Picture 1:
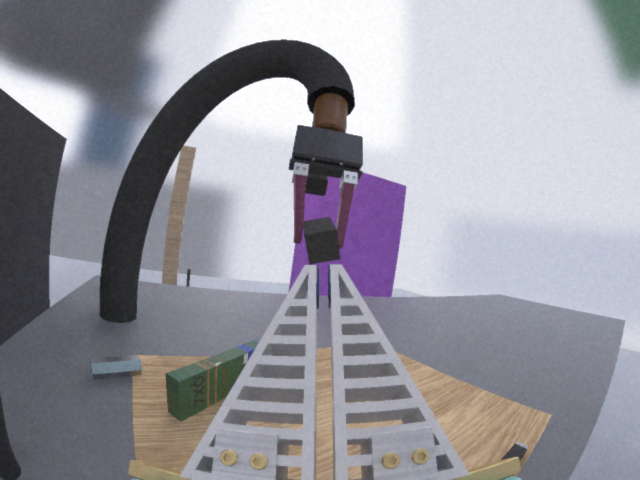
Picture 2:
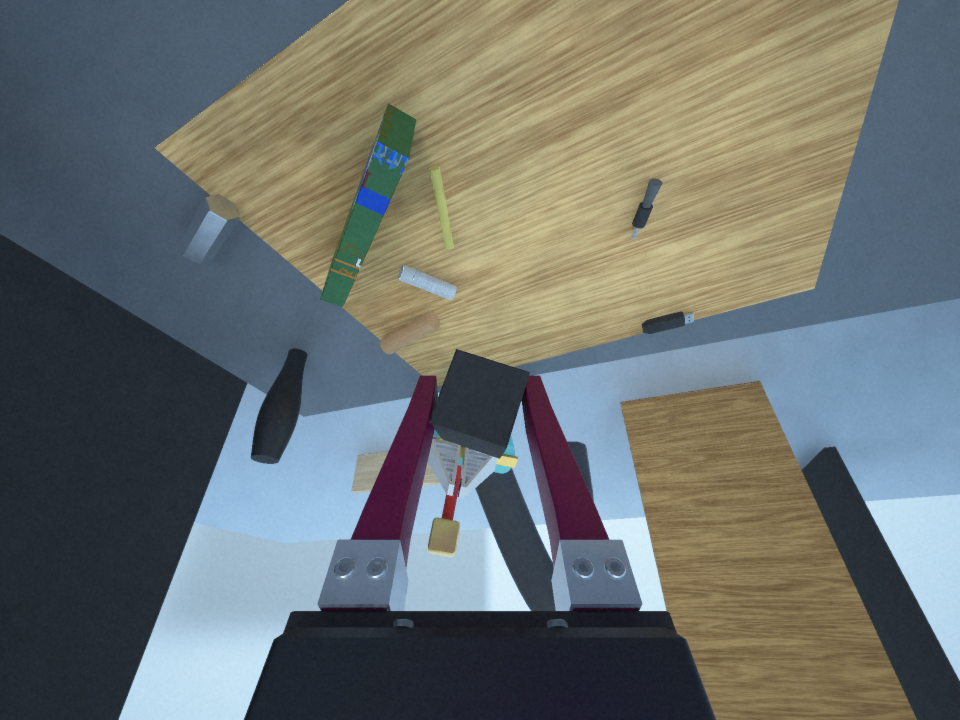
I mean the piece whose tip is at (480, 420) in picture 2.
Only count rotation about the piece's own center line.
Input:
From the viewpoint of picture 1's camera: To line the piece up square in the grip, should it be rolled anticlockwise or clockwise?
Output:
clockwise

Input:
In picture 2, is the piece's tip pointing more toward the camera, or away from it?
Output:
away
